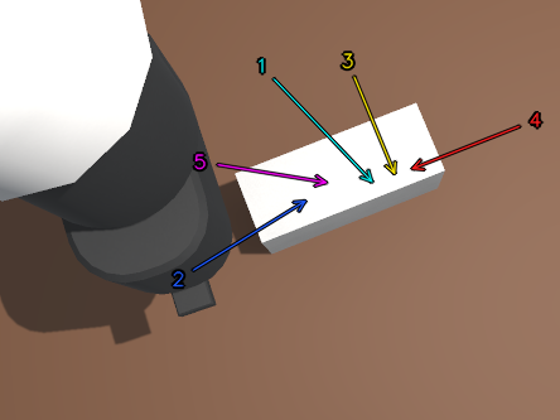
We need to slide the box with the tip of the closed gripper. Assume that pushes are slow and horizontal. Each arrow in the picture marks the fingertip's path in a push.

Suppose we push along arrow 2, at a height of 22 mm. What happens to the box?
It slides along with almost no turn.
